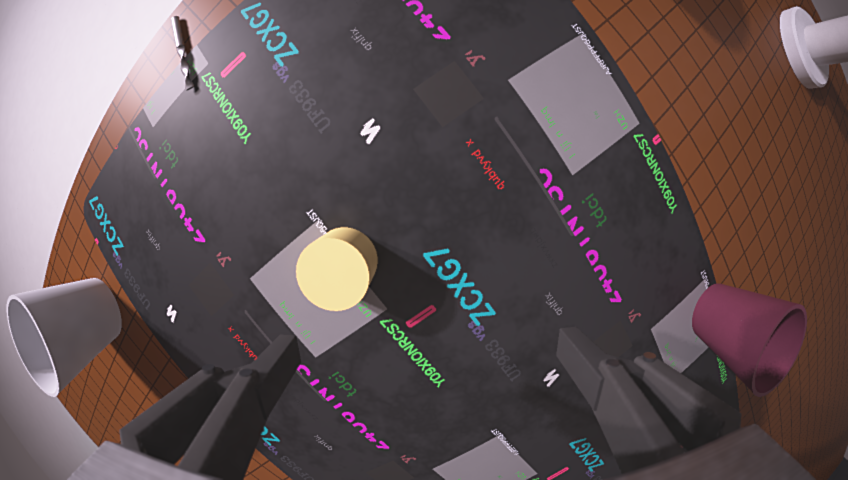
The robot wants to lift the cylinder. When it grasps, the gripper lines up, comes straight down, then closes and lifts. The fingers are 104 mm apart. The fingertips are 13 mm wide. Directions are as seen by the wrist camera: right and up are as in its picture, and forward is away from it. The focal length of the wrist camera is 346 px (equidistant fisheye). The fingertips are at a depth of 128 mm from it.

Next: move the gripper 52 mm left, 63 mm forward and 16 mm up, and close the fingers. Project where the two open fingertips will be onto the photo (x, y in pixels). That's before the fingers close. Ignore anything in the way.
(254, 286) and (427, 285)

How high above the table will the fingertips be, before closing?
22 mm

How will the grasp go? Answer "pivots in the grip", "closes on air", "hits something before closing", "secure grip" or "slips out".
secure grip

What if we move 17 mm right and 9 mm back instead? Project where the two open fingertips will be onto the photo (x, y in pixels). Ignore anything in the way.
(335, 359) and (605, 344)

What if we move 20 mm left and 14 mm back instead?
(238, 355) and (519, 357)

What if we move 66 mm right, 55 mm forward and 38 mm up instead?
(454, 251) and (625, 245)
